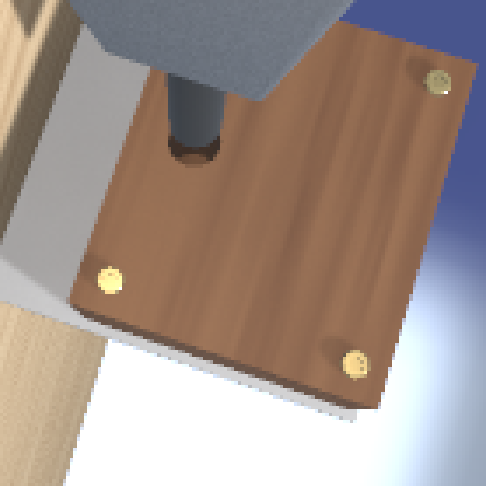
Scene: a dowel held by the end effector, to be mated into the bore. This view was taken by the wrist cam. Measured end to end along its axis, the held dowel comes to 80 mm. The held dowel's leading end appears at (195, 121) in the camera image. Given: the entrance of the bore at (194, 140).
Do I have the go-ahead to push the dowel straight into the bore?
Yes. It's lined up and straight, so push it straight in.
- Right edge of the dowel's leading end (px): (222, 121)
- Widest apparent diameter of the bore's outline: 53 px
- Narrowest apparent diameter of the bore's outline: 52 px
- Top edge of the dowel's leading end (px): (195, 95)
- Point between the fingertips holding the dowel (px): (208, 5)
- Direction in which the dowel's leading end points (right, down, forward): [0.02, 0.25, 0.97]
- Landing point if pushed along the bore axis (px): (194, 139)
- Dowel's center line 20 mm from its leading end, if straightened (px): (196, 87)
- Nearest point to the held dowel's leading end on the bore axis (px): (195, 122)
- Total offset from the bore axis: 0.2 mm
